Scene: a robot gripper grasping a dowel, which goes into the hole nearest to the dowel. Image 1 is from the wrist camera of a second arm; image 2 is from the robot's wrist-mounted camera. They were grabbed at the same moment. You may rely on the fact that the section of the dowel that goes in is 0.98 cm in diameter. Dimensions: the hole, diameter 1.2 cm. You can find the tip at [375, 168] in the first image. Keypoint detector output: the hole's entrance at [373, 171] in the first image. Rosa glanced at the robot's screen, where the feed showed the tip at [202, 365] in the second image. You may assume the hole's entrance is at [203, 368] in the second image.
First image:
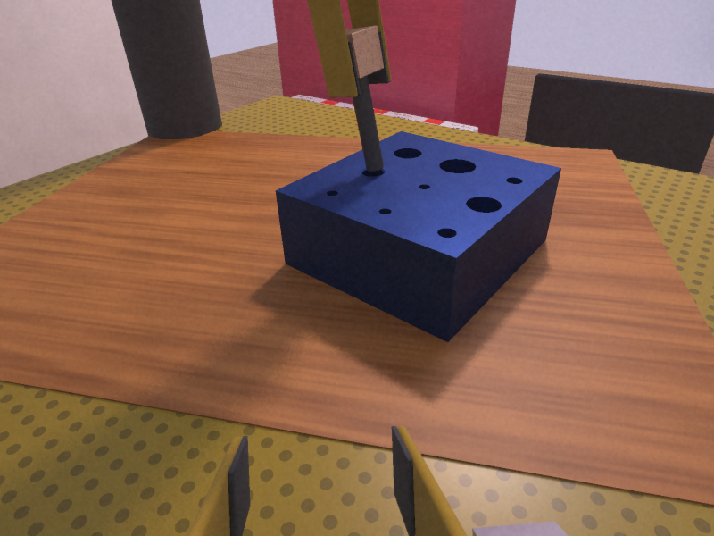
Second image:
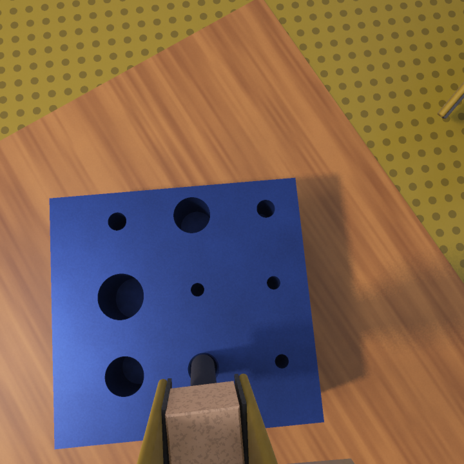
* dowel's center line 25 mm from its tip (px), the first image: [366, 123]
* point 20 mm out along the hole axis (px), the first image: [372, 136]
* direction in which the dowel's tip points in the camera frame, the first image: [0.20, 0.85, 0.50]
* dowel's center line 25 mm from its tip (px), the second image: [203, 386]
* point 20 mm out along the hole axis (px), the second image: [200, 376]
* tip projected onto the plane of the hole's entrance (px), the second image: [203, 364]
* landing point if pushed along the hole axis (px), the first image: [375, 172]
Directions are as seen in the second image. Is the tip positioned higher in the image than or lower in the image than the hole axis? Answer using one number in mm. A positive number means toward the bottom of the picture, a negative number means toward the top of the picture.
-1.7
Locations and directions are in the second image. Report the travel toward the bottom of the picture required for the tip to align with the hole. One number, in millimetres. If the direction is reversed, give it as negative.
1.7
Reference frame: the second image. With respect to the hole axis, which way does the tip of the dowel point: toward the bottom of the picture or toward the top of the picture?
up
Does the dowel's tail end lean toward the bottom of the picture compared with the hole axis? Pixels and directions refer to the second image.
yes
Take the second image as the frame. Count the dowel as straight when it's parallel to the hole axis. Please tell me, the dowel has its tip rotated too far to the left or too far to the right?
Too far to the left.
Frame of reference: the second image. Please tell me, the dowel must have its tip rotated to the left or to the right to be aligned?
To the right.
